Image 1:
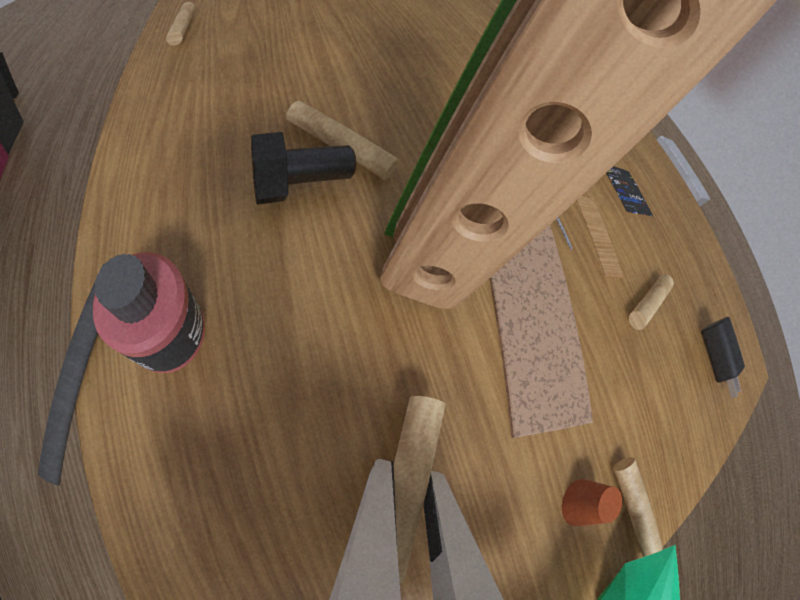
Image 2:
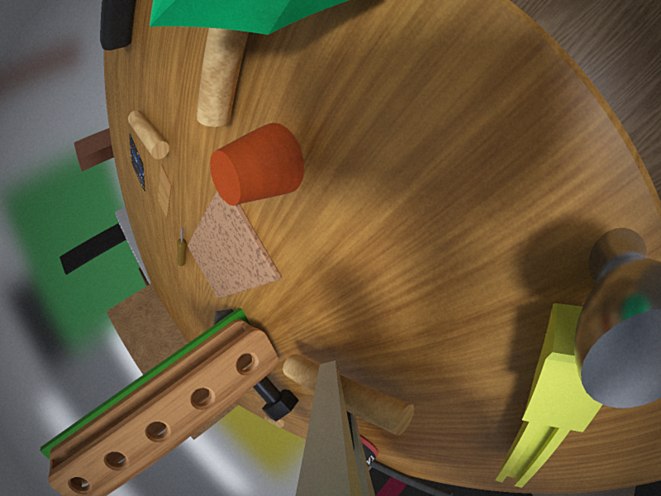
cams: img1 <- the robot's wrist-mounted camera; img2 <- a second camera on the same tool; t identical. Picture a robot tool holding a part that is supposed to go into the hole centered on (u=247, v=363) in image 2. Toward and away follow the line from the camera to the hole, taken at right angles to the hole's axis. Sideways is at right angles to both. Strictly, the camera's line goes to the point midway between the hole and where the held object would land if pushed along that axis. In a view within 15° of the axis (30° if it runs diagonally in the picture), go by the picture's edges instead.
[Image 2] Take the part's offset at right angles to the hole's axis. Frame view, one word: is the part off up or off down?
up
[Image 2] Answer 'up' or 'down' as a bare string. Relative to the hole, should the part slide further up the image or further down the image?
down
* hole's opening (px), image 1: [433, 278]
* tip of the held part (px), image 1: [427, 401]
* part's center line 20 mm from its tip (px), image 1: [415, 455]
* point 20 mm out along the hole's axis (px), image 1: [422, 327]
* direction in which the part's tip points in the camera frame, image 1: [0.23, -0.87, 0.44]
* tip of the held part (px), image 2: [293, 365]
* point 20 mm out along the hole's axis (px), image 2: [264, 376]
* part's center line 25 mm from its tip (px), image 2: [327, 384]
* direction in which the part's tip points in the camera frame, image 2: [-0.71, -0.04, 0.71]
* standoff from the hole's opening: 42.2 mm
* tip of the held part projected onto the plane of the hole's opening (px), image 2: [252, 341]
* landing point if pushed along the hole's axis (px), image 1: [448, 298]
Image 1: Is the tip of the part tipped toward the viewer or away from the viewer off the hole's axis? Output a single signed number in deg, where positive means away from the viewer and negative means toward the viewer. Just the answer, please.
0
